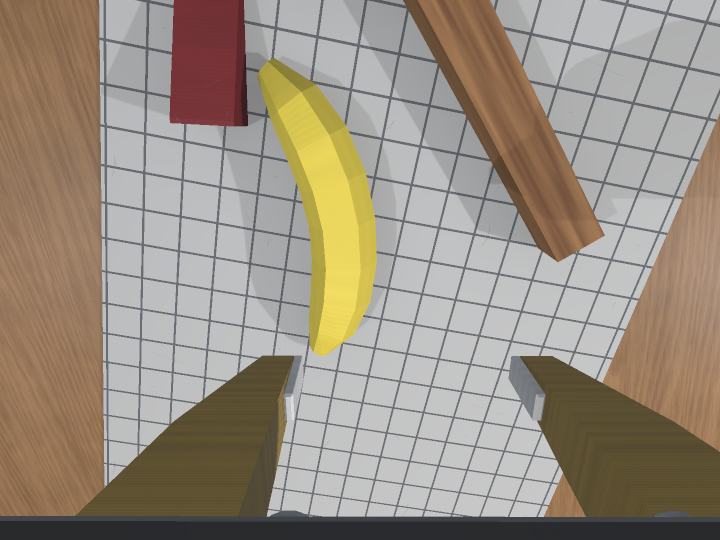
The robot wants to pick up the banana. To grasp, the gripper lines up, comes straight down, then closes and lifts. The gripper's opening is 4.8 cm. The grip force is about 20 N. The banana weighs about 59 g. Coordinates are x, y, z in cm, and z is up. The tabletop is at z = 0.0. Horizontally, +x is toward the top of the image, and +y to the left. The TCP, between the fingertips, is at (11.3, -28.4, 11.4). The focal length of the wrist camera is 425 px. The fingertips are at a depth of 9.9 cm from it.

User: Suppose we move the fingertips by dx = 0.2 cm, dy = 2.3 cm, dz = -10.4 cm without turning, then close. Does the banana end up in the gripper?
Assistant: Yes.
